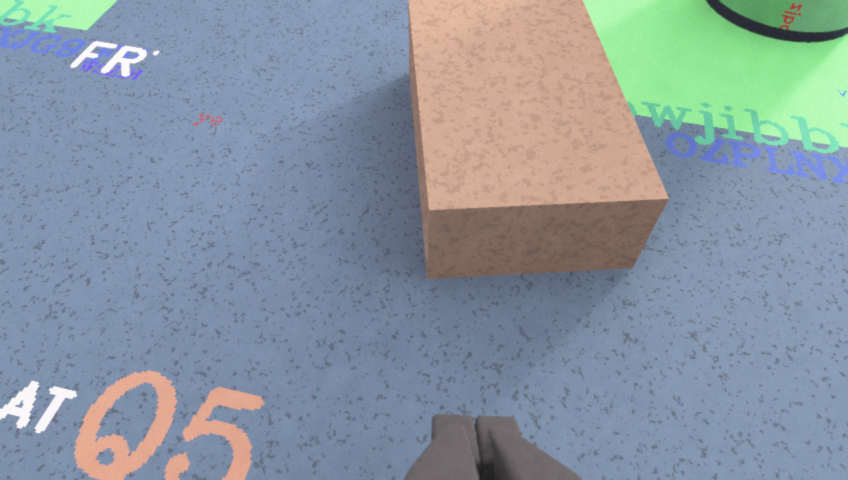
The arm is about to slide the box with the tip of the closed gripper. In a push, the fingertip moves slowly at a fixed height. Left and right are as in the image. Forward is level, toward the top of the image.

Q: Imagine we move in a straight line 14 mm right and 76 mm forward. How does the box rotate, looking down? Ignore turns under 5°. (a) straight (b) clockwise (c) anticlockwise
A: a
